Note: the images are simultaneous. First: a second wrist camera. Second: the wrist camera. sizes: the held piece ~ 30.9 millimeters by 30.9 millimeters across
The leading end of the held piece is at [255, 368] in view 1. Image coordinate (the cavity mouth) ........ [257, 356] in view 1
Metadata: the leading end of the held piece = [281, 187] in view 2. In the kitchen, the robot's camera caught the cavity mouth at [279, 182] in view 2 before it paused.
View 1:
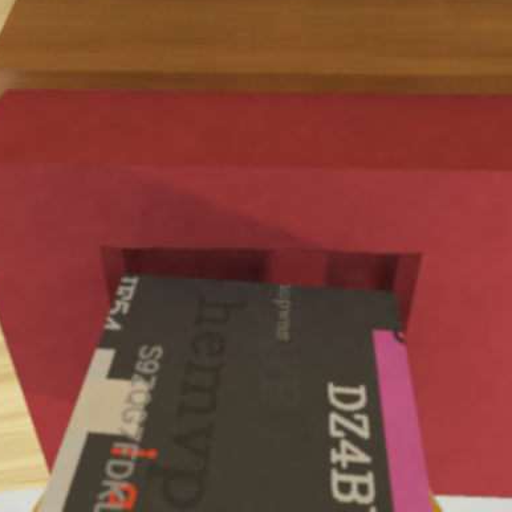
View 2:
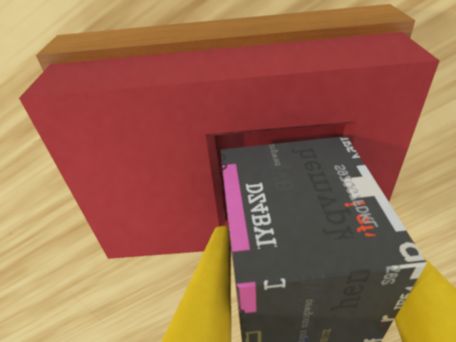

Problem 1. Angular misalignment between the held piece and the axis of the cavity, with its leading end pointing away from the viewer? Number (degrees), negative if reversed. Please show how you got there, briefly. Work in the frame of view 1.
If it were straight, the held piece would be seen about 51° from end-on
It's seen about 51° from end-on
Its rear end leans 51 - 51 = 0°
=> 0
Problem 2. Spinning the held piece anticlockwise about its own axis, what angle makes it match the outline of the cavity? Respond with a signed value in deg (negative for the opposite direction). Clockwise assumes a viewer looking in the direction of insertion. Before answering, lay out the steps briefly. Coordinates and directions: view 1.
Across its leading end, its midline runs from [140, 359] to [373, 377]
Matched to the cavity, that would run from [140, 360] to [374, 376]
So it's rolled about 1° clockwise
=> +1
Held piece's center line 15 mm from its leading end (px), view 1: [245, 479]
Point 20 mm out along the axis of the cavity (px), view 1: [254, 507]
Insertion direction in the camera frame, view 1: [0.04, -0.57, 0.82]
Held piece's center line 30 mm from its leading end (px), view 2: [311, 287]
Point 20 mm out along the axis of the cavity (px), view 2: [292, 241]
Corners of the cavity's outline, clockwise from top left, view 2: [214, 139], [347, 128], [330, 217], [225, 225]
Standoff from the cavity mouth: 1.9 mm
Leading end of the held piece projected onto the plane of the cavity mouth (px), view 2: [280, 182]
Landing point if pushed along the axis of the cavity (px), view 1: [255, 356]
